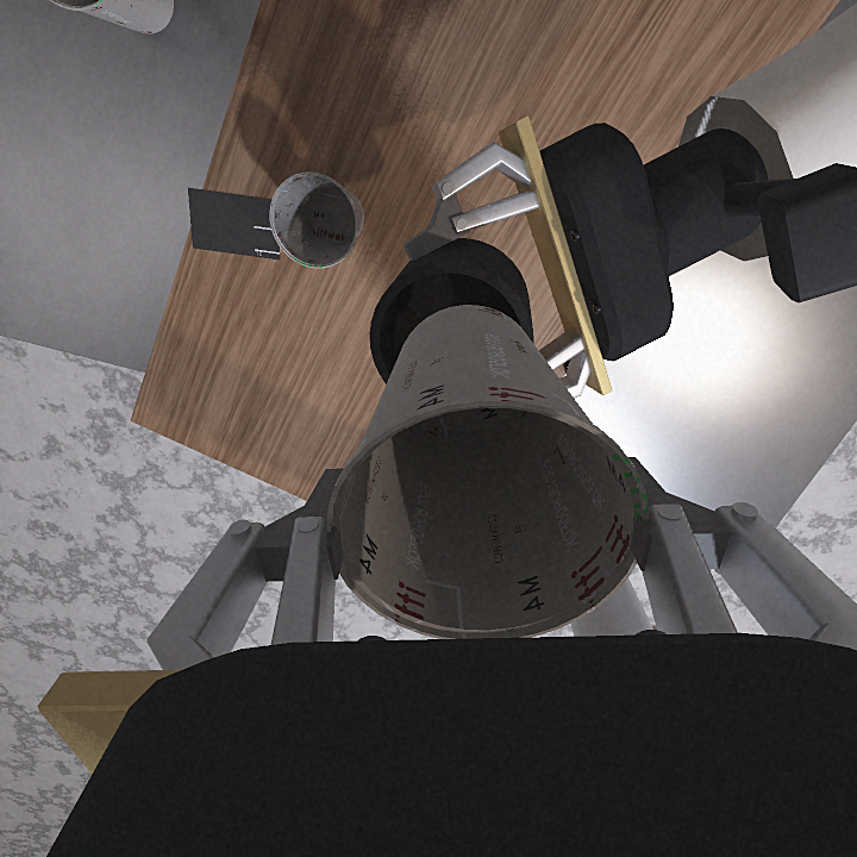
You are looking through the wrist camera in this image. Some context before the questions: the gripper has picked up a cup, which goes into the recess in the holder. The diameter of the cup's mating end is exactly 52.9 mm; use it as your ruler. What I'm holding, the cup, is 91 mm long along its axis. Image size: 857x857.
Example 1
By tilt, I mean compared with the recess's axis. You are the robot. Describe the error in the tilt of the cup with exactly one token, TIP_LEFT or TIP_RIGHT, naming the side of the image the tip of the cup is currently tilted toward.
TIP_LEFT
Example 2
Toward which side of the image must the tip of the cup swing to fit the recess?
Right
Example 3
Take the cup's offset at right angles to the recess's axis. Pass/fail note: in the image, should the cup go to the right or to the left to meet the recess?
To the left
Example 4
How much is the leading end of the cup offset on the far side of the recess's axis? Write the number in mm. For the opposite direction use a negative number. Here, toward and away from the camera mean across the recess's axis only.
-2.1
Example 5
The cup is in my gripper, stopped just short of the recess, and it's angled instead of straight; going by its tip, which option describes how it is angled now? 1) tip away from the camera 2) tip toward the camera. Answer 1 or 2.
1
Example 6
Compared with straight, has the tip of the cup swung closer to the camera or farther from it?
farther
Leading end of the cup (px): (466, 373)
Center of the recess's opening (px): (449, 346)
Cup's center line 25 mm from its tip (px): (469, 403)
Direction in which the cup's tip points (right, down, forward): [0.02, -0.51, 0.86]
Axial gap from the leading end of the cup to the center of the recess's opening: 27.3 mm
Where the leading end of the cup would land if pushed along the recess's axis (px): (471, 346)
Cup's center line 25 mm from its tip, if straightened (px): (461, 404)
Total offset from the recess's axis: 9.3 mm
